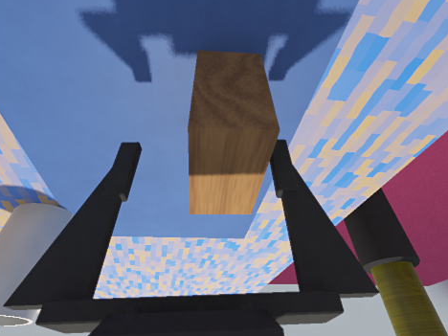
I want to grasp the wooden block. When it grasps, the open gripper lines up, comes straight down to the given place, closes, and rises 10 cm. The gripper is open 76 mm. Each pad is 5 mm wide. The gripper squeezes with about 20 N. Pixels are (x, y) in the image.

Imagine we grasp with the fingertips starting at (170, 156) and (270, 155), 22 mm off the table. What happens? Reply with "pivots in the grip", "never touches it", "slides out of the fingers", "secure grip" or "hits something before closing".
secure grip
